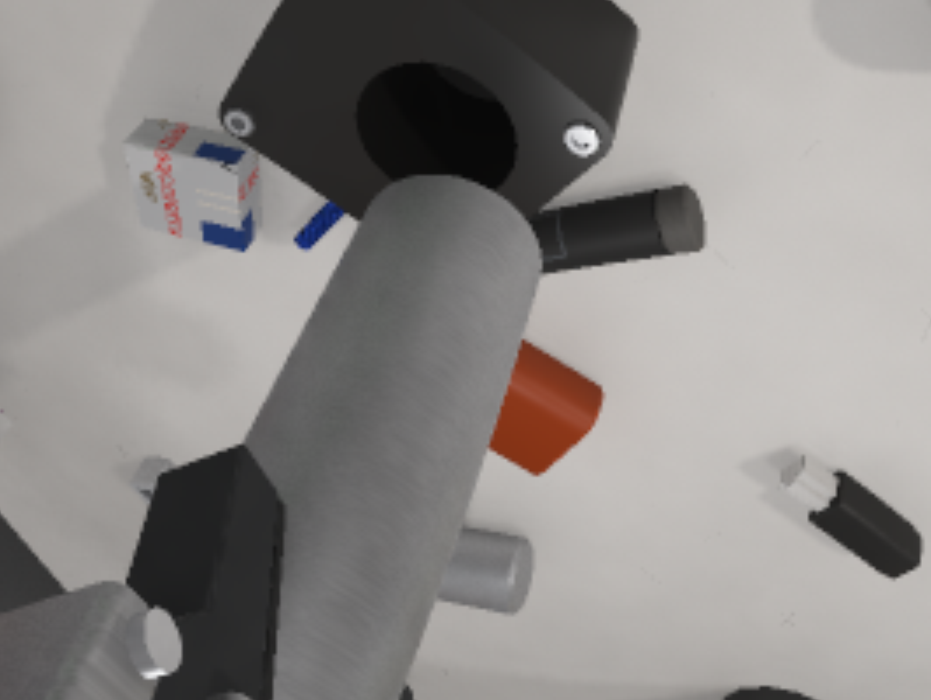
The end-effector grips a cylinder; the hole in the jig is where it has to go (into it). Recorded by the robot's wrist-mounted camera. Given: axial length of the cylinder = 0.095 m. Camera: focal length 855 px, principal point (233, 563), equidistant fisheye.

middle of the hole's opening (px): (434, 134)
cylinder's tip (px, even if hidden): (453, 244)
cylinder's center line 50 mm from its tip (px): (358, 470)
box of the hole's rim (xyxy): [356, 62, 517, 201]
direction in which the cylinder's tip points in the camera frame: [0.40, -0.82, 0.40]
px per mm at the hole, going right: 5.4
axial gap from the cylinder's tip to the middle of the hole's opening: 24 mm
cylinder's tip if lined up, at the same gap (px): (394, 207)
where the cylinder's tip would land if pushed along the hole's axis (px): (488, 168)

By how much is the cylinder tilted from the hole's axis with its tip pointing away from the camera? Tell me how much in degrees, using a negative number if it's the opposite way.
1

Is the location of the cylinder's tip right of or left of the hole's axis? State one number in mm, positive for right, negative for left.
12

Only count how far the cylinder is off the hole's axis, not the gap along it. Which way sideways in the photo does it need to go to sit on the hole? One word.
left

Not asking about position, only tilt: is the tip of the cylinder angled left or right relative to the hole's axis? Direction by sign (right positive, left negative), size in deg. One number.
-1
